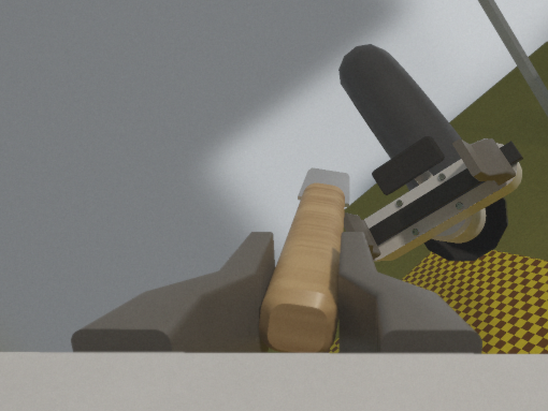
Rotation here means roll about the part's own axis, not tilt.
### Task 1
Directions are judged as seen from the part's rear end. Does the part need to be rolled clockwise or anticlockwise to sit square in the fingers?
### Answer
anticlockwise
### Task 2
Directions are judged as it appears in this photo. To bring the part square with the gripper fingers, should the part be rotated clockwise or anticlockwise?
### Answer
anticlockwise
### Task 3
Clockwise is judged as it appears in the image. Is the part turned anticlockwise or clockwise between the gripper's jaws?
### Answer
clockwise
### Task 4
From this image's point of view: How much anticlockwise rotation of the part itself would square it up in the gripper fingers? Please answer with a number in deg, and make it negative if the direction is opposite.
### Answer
9.2
